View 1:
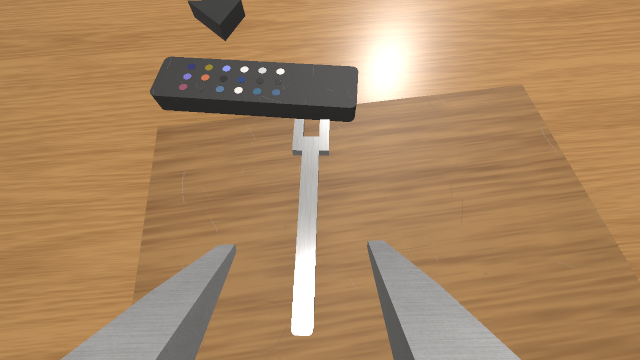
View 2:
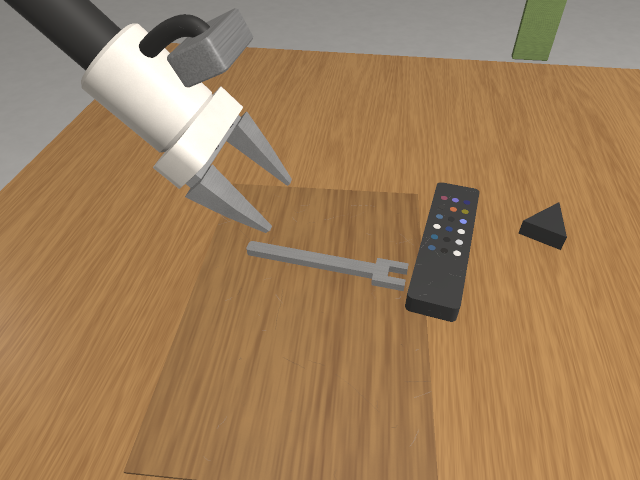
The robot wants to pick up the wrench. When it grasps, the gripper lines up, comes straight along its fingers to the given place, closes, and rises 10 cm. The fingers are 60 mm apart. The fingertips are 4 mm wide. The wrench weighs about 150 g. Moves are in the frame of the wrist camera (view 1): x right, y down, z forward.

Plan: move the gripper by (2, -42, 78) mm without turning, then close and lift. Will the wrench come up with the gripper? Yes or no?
No

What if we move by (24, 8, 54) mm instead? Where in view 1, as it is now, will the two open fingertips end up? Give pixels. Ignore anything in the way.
(297, 239) and (389, 237)

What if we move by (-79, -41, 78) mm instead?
(159, 166) and (241, 163)
